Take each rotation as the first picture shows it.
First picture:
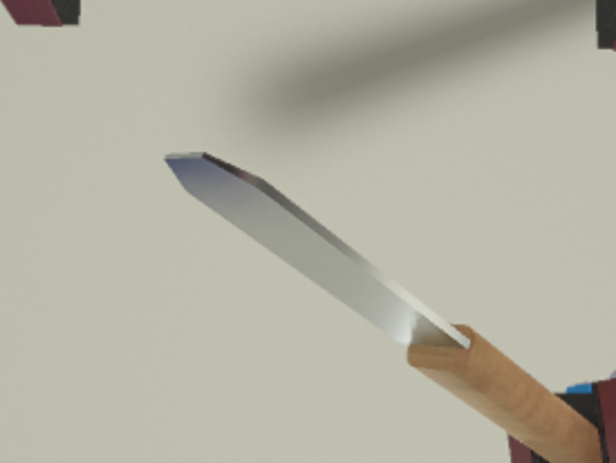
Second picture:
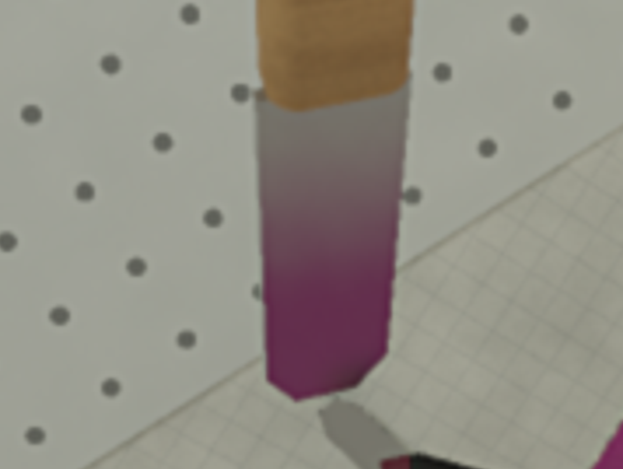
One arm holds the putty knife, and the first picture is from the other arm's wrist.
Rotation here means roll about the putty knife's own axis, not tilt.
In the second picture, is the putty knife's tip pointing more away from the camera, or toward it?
away
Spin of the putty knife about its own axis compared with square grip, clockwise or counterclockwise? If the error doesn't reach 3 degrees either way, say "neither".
clockwise
